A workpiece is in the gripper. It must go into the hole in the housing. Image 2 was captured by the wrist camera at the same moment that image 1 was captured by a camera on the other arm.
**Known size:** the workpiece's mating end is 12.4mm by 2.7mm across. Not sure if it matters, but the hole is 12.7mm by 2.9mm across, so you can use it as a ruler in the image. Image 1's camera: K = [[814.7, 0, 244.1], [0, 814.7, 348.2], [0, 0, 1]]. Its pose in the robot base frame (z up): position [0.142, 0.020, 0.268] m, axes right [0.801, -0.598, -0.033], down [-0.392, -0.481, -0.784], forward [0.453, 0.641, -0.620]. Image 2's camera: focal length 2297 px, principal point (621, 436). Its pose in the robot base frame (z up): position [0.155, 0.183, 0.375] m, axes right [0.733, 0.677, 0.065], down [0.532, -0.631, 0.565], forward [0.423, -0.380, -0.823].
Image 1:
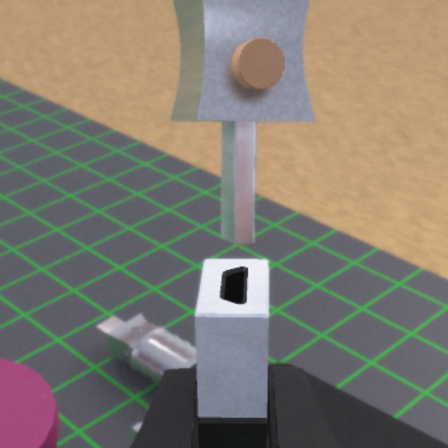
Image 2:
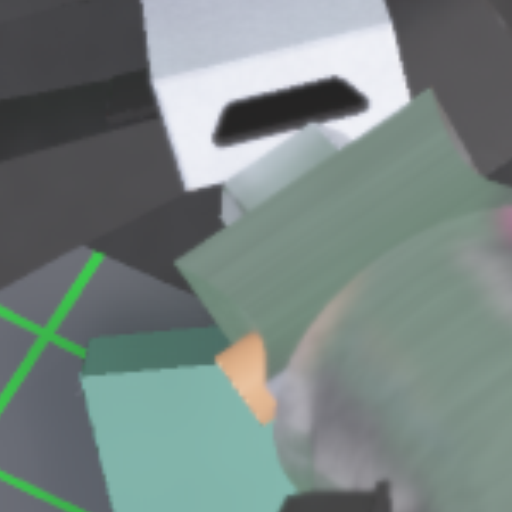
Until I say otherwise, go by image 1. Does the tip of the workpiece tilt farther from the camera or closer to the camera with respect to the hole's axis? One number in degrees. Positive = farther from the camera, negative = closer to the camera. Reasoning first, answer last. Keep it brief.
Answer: If it were straight, the workpiece would be seen about 68° from end-on
It's seen about 83° from end-on
Its back end leans 83 - 68 = 15° farther from the camera, so its tip points closer to the camera
Answer: -15
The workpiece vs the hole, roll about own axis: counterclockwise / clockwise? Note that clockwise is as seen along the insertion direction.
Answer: Counterclockwise
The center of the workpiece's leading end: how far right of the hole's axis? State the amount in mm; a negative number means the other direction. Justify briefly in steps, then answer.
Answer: Tip at (235, 240), hole at (234, 284)
Gap along the axis ≈ 8.2 mm
Pushed straight in, it lands at (236, 290)
Its miss has a component of 1.8 px right
Scale that way ≈ 6.47 px/mm
Offset = 1.8 / 6.47 = 0.3 mm
Answer: +0.3
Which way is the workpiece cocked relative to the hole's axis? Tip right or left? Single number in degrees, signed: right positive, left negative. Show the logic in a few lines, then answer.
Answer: Tip at (235, 240)
30 mm back along its center line: (238, 24)
If it were straight, that would be at (234, 25)
The difference has a component of 3.9 px right
At about 7.42 px/mm, that's 3.9 / 7.42 = 0.5 mm
Its back end leans asin(0.5 / 30) = 1° that way, so its tip points left
Answer: -1
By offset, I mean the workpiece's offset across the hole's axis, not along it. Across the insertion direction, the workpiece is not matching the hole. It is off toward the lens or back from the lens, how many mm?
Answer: Toward the lens, 2.0 mm.
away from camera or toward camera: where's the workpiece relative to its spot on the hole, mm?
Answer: toward camera, 2.0 mm
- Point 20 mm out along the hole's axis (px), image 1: (233, 158)
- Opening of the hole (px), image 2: (287, 109)
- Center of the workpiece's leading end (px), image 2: (275, 163)
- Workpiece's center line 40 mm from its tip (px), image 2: (474, 389)
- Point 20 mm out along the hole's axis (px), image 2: (313, 223)
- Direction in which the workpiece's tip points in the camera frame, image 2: [-0.46, -0.48, 0.75]
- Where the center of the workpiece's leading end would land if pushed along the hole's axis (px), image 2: (265, 119)
